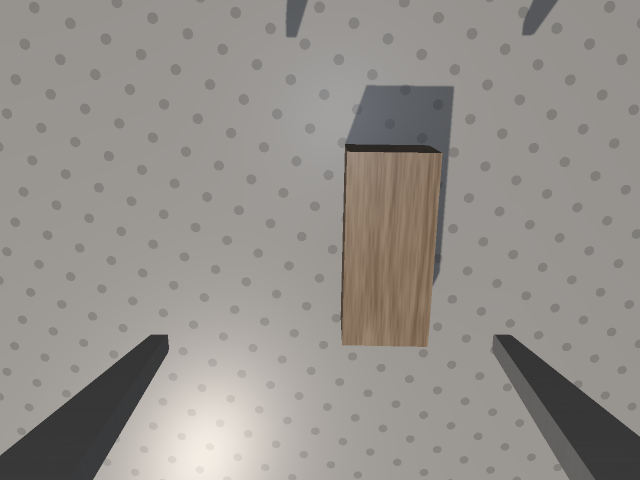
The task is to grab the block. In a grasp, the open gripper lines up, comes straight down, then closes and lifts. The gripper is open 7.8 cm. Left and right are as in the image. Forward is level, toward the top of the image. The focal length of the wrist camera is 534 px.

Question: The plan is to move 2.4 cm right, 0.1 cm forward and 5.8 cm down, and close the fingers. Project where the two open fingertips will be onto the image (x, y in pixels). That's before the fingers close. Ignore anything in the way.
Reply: (284, 263) and (512, 263)

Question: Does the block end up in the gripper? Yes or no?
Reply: No

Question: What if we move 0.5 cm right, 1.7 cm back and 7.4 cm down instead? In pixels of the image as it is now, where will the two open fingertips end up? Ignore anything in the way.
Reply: (240, 292) and (444, 292)

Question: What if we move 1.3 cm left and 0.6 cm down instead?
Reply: (124, 329) and (434, 329)

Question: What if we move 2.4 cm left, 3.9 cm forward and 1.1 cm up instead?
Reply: (20, 192) and (405, 190)
